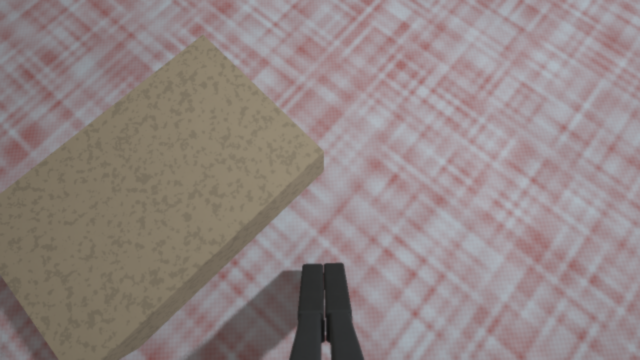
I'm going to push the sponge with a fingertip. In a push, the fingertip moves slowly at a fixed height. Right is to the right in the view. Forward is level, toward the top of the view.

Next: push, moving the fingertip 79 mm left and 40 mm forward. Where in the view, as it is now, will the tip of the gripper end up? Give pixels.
(148, 182)

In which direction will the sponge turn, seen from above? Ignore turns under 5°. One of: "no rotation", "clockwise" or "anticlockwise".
no rotation
